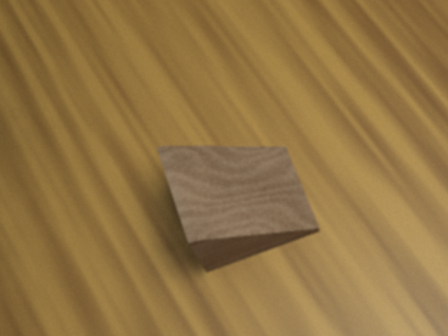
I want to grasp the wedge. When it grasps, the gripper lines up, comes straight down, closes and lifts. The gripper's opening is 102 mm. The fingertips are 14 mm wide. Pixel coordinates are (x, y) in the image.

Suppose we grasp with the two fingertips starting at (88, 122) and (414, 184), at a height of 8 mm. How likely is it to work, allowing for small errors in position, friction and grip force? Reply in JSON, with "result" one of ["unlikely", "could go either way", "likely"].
{"result": "unlikely"}
